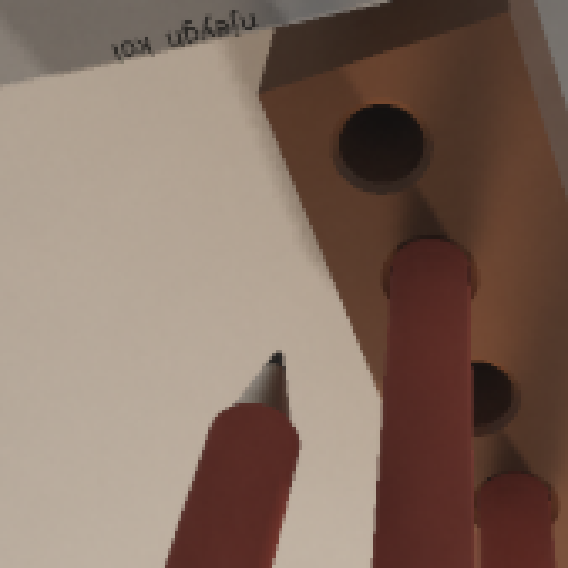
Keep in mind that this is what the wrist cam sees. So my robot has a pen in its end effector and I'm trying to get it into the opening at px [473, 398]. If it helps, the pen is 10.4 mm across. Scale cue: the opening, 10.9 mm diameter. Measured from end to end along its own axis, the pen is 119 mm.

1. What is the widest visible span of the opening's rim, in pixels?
79

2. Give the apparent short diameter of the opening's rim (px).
65

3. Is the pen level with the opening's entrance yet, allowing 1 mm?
No

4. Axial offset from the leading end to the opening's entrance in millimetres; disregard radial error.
21.9 mm

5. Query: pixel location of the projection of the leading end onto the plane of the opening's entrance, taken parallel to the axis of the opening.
(293, 268)

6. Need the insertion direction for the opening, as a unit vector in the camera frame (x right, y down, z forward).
[0.08, -0.56, 0.83]

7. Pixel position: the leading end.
(278, 354)

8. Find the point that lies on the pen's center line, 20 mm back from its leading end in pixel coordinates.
(252, 446)

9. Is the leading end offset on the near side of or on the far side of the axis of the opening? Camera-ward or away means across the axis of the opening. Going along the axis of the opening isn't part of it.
Near side

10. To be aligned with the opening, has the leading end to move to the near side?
No

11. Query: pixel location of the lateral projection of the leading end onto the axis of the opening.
(476, 491)

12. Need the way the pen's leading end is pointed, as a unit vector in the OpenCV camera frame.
[0.14, -0.55, 0.82]

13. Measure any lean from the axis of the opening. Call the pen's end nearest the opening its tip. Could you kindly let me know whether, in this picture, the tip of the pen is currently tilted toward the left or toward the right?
The tip is tilted toward the right.
